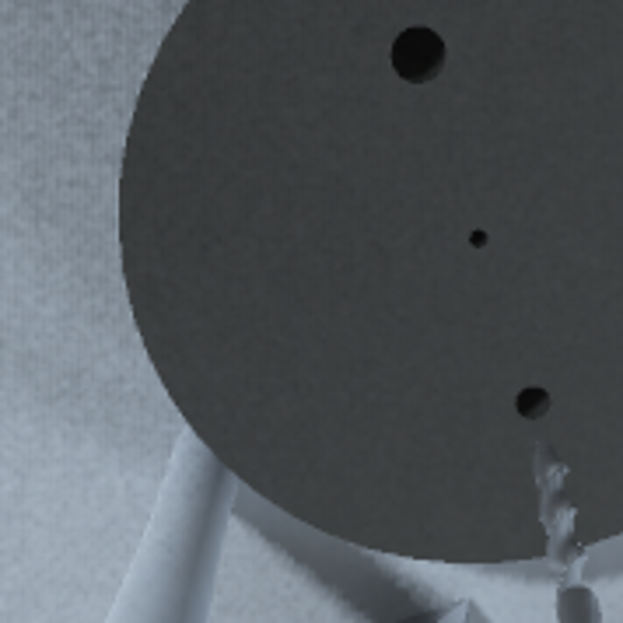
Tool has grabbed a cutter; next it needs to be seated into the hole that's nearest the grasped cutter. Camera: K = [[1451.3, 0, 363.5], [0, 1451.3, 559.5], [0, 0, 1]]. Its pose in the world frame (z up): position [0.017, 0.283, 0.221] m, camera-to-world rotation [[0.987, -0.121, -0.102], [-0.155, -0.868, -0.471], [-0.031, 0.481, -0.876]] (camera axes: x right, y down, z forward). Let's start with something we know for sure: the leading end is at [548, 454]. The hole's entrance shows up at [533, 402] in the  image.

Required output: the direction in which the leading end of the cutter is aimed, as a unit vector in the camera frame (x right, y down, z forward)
[0.03, -0.48, 0.88]
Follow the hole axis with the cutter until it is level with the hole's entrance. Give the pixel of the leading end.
[534, 381]
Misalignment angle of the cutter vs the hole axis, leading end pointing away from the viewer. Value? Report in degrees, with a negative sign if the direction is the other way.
0.0
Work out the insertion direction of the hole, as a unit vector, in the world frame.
[0.00, 0.00, -1.00]
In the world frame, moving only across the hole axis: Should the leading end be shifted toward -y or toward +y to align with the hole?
-y
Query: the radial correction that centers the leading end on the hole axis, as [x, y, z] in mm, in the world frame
[-0.5, -3.4, 0.0]
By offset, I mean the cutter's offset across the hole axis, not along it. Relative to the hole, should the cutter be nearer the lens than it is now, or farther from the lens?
Farther
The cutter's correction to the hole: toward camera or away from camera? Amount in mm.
Away from camera, 3.3 mm.
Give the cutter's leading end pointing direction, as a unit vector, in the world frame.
[0.00, 0.00, -1.00]
